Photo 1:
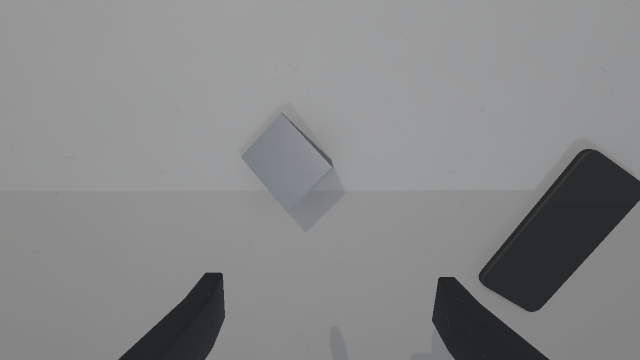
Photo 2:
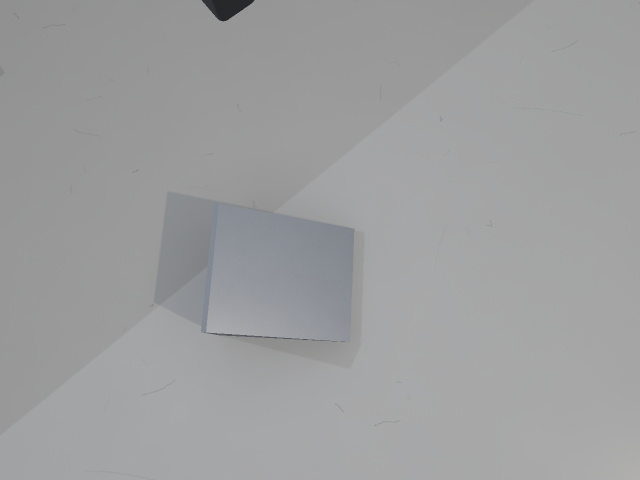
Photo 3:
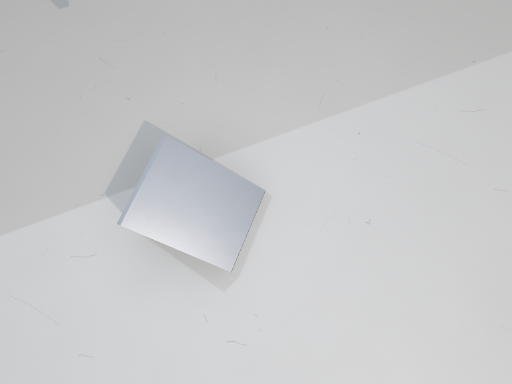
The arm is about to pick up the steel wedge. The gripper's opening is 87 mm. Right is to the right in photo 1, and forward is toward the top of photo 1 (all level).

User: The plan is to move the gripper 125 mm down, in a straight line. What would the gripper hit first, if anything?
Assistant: Nothing

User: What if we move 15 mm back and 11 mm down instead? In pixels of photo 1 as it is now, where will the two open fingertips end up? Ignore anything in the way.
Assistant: (233, 311) and (422, 314)

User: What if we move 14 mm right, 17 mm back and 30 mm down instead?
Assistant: (269, 287) and (435, 290)
